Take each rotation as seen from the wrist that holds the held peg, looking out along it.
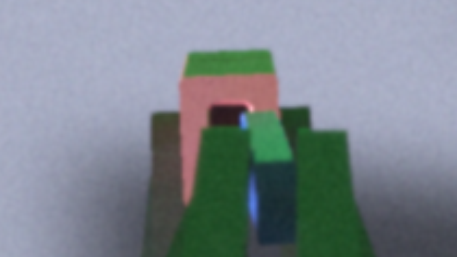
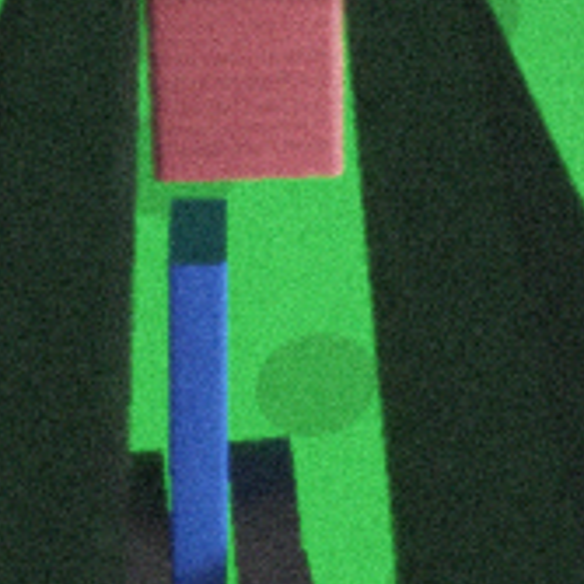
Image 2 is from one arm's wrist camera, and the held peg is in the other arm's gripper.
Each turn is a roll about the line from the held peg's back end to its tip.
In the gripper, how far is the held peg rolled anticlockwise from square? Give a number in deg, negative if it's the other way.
4
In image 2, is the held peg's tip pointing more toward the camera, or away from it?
toward
